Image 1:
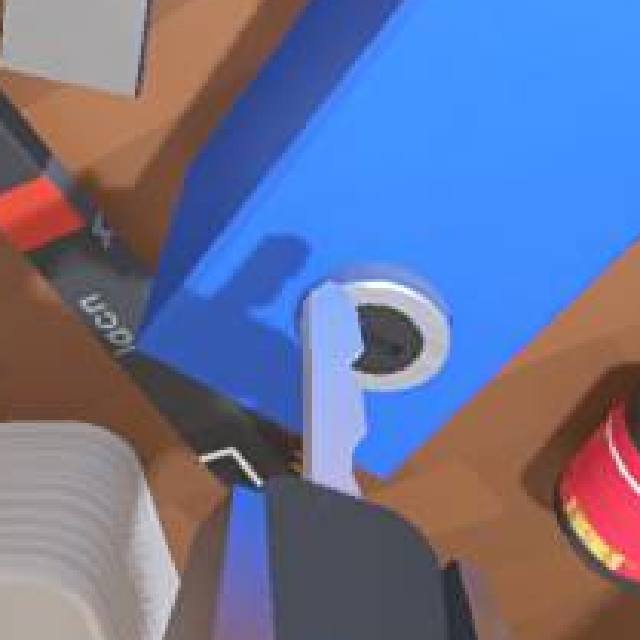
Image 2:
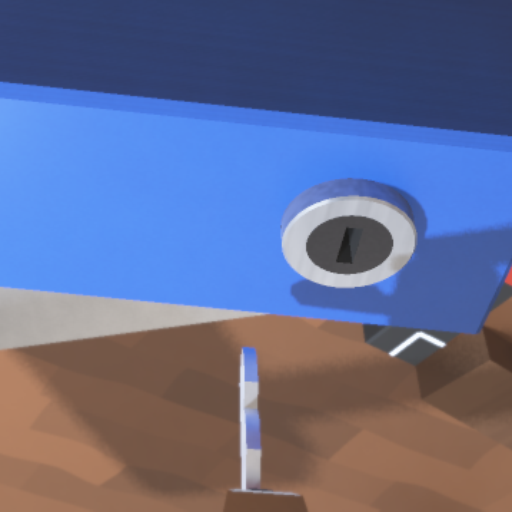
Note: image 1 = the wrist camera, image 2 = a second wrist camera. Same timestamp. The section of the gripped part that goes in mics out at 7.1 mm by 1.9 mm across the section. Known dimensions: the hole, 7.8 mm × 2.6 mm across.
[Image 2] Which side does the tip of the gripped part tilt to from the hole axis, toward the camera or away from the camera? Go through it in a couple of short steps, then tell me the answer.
If it were straight, the gripped part would be seen about 54° from end-on
It's seen about 47° from end-on
Its back end leans 54 - 47 = 7° toward the camera, so its tip points away from the camera
Answer: Away
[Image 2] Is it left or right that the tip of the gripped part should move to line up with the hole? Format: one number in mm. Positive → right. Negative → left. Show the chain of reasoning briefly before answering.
Tip at (247, 352), hole at (349, 245)
Gap along the axis ≈ 10.7 mm
Pushed straight in, it lands at (247, 296)
Its miss has a component of 105.3 px left
Scale that way ≈ 6.45 px/mm
Offset = 105.3 / 6.45 = 16.3 mm
Answer: +16.3
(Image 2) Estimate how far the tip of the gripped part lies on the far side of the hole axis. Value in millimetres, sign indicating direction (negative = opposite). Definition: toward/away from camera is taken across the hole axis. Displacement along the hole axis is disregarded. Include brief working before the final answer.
Image 2: tip at (247, 352), hole at (349, 245)
Image 1: tip at (332, 288), hole at (375, 339)
Let g be the gap along the axis, d the offset away from image 2's camera, and s the offset to the right in image 2
s ≈ -16.3 mm
In image 2 it looks 14.3 mm out along the axis: 0.75 g + 0.66 d + 0.05 s = 14.3
In image 1 it looks -5.5 mm across the axis (right is positive): -0.96 d - 0.29 s = -5.5
Solving: g = 10.8 mm, d = 10.7 mm
Answer: +10.7
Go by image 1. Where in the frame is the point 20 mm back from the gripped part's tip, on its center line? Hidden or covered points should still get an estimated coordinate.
(337, 430)
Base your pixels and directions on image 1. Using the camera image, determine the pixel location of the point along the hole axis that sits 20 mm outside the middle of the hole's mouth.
(366, 463)
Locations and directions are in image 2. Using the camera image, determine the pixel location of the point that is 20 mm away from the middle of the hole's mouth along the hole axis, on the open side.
(363, 357)
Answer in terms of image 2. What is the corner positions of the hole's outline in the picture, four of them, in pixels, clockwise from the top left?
(346, 227), (363, 228), (352, 263), (335, 261)
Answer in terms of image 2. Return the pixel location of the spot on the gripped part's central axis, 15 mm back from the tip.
(250, 435)
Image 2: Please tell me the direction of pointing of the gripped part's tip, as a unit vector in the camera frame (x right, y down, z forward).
[0.03, -0.52, 0.85]
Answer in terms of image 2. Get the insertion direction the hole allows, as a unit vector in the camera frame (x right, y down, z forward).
[0.04, -0.62, 0.78]
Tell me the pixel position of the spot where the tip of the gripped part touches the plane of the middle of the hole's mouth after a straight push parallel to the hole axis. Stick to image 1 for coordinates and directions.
(340, 229)
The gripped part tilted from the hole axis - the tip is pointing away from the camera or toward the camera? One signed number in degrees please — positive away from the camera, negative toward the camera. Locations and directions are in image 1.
-3
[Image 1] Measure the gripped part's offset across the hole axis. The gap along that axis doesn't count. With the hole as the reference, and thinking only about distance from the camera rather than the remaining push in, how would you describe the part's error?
Closer to the camera than the target
